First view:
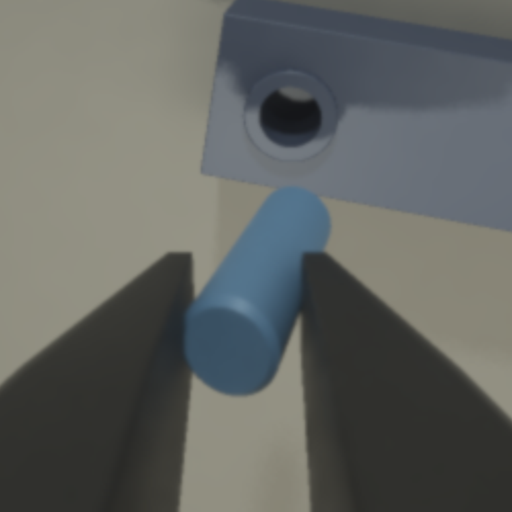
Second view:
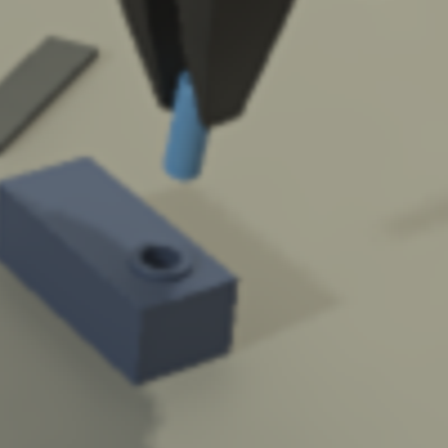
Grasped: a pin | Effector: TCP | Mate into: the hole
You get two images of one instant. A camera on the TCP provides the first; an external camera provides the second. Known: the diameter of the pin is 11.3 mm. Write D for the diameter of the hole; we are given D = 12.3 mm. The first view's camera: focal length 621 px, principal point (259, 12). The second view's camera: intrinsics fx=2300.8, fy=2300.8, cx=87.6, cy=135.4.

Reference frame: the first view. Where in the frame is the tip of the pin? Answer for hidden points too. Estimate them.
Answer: (296, 219)
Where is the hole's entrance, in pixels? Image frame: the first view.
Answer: (290, 117)
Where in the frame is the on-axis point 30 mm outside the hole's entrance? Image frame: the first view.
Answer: (281, 185)
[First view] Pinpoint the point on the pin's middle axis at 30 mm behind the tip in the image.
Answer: (236, 332)
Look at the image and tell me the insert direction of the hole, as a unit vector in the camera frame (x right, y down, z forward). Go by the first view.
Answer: [0.09, -0.17, 0.98]
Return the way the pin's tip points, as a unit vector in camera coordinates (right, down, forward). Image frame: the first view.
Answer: [0.28, -0.09, 0.96]
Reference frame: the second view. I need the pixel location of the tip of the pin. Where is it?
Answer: (181, 169)
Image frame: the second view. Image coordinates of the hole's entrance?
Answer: (161, 257)
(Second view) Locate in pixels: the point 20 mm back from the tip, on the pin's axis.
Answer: (192, 116)
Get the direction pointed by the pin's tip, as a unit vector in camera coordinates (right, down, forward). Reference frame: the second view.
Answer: [-0.13, 0.75, 0.64]
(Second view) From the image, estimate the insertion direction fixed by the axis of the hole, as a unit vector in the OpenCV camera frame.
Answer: [-0.06, 0.87, 0.49]
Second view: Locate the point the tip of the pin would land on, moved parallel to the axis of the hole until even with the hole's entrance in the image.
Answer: (174, 245)
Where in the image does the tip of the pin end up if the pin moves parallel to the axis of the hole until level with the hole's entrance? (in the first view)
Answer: (300, 154)
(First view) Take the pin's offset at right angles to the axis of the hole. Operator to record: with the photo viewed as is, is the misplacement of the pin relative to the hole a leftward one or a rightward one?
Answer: Rightward
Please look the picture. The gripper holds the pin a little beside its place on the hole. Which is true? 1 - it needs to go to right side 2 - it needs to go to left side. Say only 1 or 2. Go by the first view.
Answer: 2
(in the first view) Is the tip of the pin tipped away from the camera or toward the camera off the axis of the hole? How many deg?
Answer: away, 3°
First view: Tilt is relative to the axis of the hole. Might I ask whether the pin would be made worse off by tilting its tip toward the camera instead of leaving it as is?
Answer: No
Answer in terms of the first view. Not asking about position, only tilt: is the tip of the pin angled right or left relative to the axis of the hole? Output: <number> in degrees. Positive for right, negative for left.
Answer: 11
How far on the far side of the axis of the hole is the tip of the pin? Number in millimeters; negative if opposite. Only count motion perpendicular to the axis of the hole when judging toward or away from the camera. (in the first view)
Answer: 7.3
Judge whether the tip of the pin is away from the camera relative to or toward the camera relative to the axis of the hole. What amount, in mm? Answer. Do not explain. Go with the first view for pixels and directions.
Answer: away, 7.3 mm
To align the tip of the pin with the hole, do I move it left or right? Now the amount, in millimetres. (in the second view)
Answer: left, 3.6 mm
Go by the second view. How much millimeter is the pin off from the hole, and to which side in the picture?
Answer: 3.6 mm to the right
